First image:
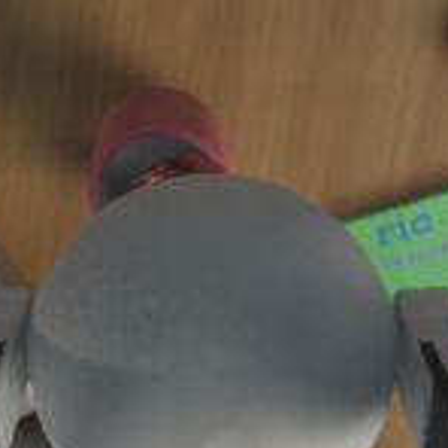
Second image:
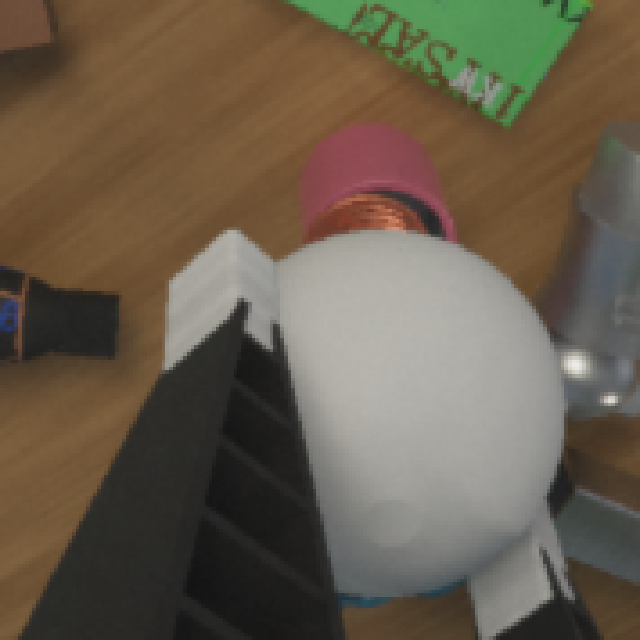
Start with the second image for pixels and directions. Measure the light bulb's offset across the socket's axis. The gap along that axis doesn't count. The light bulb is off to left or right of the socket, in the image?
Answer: Left

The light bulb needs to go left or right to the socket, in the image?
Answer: Right

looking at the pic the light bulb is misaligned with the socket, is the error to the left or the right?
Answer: to the left

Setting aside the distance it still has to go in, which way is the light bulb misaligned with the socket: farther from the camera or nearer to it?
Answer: Nearer

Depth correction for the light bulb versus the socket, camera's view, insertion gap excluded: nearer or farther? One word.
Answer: farther

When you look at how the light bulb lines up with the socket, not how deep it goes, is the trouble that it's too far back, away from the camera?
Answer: No

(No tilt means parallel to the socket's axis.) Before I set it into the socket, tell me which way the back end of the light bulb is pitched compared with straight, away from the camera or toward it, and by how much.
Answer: Toward the camera by 2°

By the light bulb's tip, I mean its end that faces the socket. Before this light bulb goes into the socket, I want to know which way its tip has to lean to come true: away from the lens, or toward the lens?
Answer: Toward the lens
